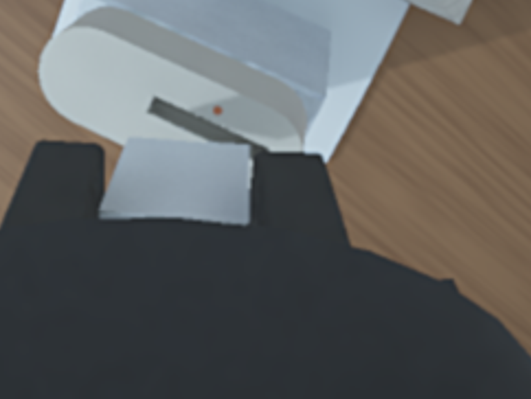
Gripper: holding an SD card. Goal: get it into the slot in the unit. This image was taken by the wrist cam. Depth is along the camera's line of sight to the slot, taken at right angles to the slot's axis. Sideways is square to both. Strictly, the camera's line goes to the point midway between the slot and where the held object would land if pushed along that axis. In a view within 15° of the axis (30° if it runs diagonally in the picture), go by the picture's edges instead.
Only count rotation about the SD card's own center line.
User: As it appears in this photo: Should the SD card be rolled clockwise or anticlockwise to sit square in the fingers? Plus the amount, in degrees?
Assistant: 0 deg

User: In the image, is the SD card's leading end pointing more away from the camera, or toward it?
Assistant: Away
